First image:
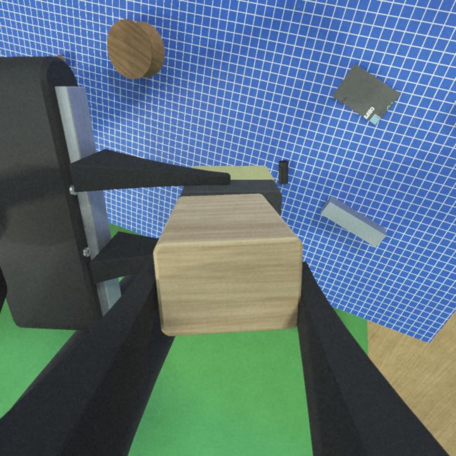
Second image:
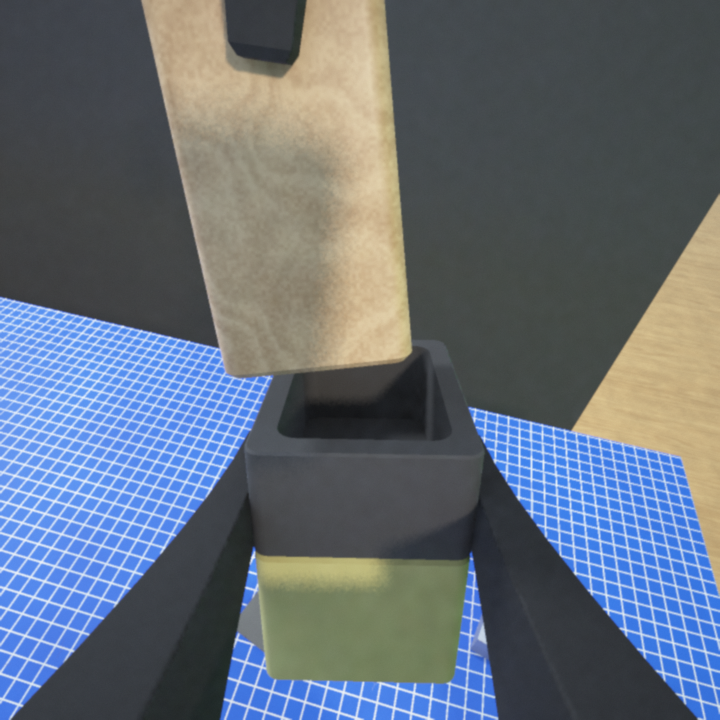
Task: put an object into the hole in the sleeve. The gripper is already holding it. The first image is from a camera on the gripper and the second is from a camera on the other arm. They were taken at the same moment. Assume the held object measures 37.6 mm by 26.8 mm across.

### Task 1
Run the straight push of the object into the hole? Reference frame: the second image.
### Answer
Not yet. Swing the object's rear end 6.9 degrees to the right and 3.1 degrees nearer to the camera, pivoting on its tip. Move the object 7 mm to the right and 4 mm further from the camera. Then slide it straight in.
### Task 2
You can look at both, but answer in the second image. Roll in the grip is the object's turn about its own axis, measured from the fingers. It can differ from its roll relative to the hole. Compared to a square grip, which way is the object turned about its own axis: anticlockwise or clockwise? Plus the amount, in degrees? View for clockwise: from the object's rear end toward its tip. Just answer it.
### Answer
4.5 degrees anticlockwise
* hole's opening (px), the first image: (231, 227)
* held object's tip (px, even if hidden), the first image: (221, 224)
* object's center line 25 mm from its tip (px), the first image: (224, 244)
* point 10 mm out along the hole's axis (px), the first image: (231, 236)
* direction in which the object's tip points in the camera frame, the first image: [-0.06, -0.29, 0.95]
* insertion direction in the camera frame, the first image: [-0.01, -0.41, 0.91]
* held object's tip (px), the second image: (326, 332)
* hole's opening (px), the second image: (365, 383)
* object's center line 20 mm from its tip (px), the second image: (309, 213)
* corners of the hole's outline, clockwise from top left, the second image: (303, 344), (428, 346), (455, 441), (273, 437)
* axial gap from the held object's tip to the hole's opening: 12 mm
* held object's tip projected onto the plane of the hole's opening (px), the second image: (327, 393)
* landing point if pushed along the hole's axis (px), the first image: (221, 214)
